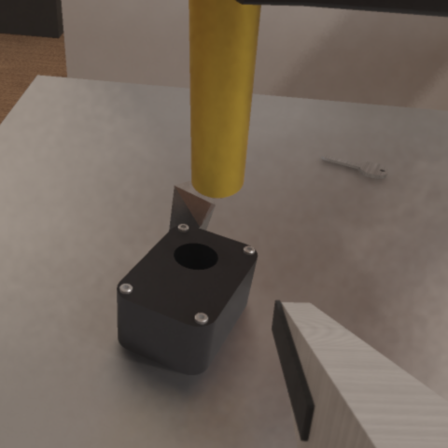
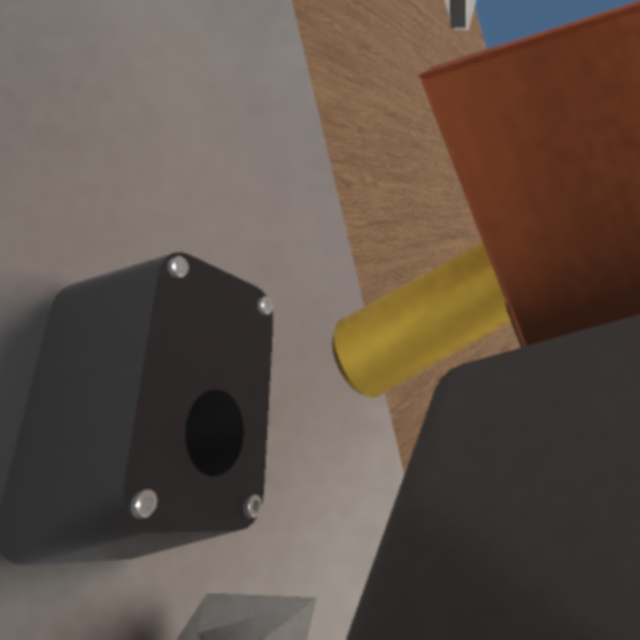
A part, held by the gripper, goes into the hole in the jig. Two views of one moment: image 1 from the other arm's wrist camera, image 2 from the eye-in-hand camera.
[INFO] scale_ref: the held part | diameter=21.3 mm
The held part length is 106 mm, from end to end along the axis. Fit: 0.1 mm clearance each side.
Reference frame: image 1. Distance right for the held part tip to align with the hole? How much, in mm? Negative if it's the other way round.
-5.3
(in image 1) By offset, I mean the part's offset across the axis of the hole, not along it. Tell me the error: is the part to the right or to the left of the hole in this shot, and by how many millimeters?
To the right, 5.3 millimeters
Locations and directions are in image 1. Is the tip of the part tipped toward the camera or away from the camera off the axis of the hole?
Away
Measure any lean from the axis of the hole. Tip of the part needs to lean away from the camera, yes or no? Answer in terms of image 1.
No
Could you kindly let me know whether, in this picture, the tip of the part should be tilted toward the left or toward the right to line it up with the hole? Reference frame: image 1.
The tip should be tilted toward the left.
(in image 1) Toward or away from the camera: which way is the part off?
Toward the camera
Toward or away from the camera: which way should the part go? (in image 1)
Away from the camera
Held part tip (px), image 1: (217, 183)
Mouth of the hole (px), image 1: (195, 256)
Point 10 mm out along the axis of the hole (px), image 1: (198, 238)
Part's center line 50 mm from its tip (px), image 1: (222, 62)
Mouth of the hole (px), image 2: (216, 431)
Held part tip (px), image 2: (352, 361)
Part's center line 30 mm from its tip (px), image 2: (458, 302)
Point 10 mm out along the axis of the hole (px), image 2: (251, 421)
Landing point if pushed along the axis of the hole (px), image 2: (197, 405)
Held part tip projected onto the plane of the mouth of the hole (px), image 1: (205, 267)
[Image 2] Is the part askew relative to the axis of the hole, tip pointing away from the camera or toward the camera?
Toward
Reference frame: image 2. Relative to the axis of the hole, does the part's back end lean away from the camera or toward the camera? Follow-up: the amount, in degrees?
Away, 4°
